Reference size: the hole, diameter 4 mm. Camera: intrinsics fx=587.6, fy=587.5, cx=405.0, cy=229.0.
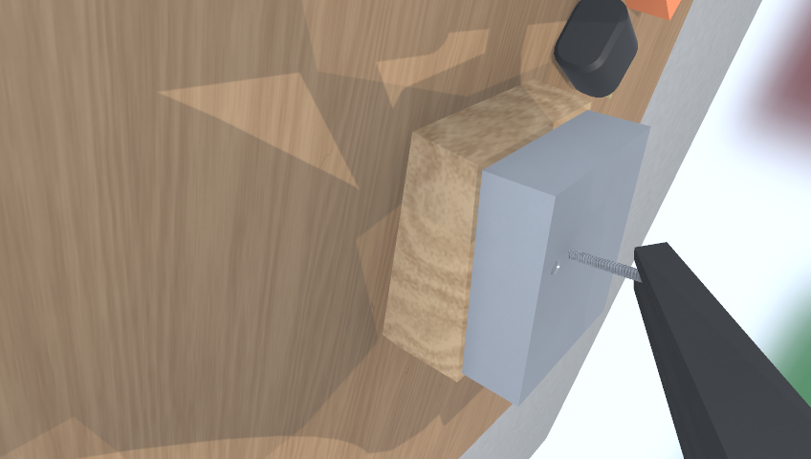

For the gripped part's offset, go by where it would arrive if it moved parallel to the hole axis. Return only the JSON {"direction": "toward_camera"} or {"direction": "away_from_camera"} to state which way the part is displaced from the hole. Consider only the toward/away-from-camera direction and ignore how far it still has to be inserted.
{"direction": "away_from_camera"}
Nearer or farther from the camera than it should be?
farther
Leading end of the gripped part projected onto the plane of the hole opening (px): (568, 253)
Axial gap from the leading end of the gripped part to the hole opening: 0.6 mm
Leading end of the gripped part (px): (570, 254)
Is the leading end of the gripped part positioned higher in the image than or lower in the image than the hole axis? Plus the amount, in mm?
5.0 mm higher
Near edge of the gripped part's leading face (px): (567, 252)
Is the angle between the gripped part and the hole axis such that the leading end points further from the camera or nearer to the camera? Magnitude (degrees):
19.6° further
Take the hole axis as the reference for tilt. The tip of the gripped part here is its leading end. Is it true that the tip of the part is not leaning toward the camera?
Yes
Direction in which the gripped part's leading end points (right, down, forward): [-0.57, -0.22, 0.79]
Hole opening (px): (555, 268)
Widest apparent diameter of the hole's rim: 15 px
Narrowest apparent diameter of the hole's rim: 5 px
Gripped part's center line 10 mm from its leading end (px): (602, 264)
